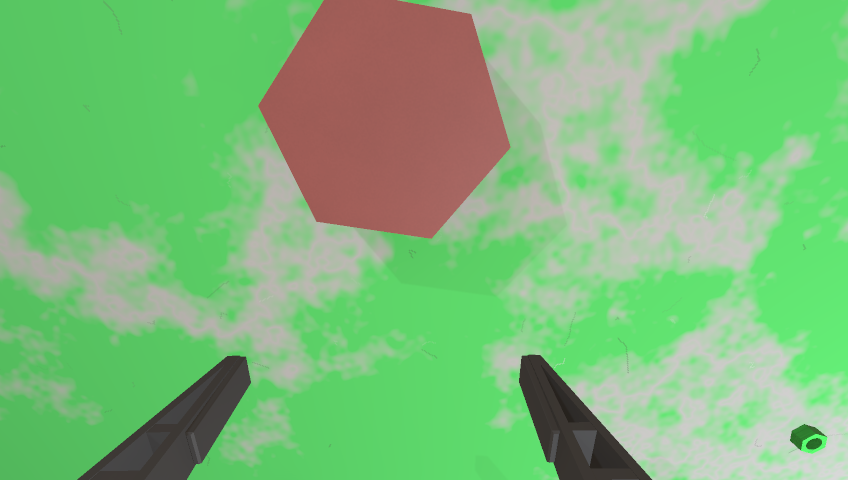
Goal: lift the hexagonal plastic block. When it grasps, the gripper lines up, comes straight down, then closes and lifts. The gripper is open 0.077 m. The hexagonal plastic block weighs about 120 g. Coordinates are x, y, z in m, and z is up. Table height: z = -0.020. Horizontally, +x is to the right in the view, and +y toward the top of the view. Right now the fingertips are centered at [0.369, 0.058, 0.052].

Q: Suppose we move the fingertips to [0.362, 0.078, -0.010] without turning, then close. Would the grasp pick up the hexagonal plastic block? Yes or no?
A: No

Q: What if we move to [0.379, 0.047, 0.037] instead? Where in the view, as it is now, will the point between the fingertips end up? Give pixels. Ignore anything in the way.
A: [420, 366]

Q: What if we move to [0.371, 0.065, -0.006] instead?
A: [400, 262]

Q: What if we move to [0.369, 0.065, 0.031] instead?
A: [390, 309]
